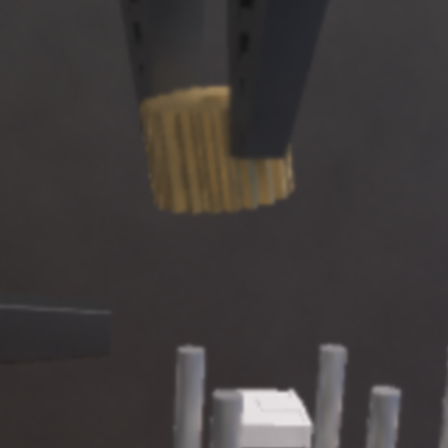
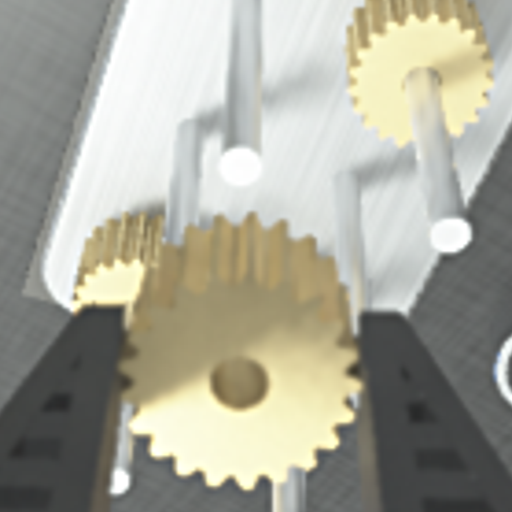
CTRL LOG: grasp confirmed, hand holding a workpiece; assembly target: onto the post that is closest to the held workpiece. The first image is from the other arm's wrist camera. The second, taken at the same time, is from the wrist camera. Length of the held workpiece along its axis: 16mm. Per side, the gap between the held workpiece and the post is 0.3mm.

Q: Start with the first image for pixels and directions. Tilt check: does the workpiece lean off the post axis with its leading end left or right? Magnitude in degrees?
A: right, 9.9°
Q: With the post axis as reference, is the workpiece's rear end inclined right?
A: no
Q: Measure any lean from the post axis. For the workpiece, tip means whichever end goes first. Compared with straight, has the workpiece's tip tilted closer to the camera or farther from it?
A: Farther from the camera.
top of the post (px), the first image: (228, 394)
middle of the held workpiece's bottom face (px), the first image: (224, 194)
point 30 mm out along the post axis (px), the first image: (238, 229)
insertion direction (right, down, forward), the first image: [-0.09, 0.96, 0.26]
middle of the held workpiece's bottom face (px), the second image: (242, 314)
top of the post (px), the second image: (240, 167)
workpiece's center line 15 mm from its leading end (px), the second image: (240, 378)
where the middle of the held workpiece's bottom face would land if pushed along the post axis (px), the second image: (247, 149)
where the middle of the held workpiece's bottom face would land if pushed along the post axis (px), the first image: (213, 395)
